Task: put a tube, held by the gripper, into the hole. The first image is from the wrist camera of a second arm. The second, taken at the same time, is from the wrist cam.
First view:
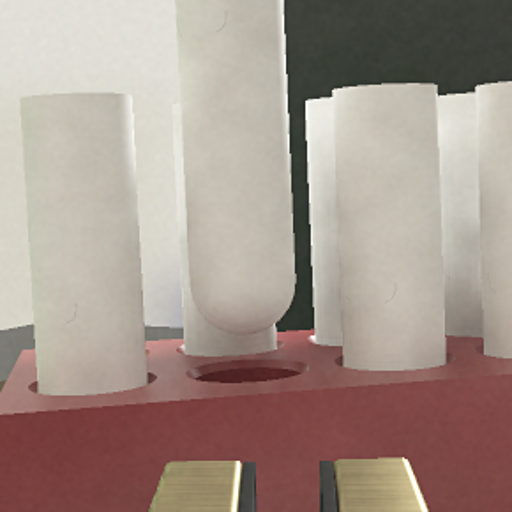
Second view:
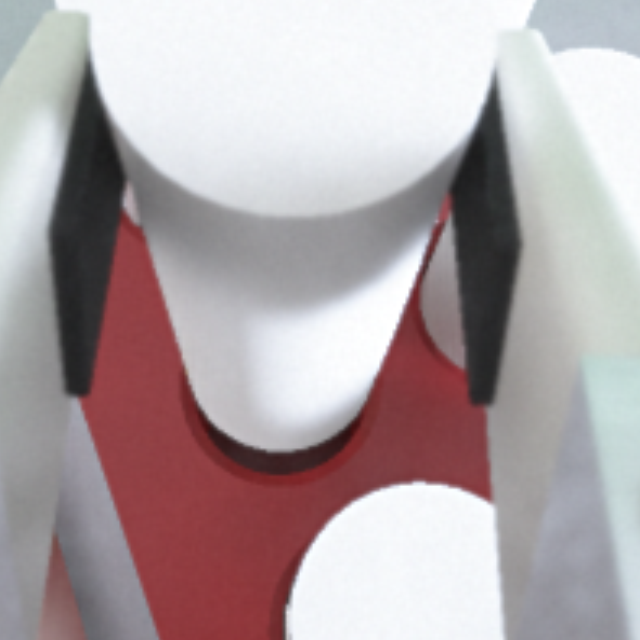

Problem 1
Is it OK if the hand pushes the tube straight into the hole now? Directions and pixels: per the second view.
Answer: Yes. It's lined up and straight, so guide it straight in.
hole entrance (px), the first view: (247, 370)
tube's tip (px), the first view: (245, 333)
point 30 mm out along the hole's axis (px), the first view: (242, 254)
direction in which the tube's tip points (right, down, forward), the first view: [0.04, 1.00, 0.08]
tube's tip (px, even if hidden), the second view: (281, 371)
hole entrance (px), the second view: (281, 383)
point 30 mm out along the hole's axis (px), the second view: (283, 346)
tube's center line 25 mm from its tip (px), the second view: (283, 338)
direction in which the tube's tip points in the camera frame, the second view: [-0.07, 0.36, 0.93]
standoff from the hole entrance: 9.6 mm
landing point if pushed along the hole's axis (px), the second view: (281, 382)
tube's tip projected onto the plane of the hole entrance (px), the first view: (247, 370)
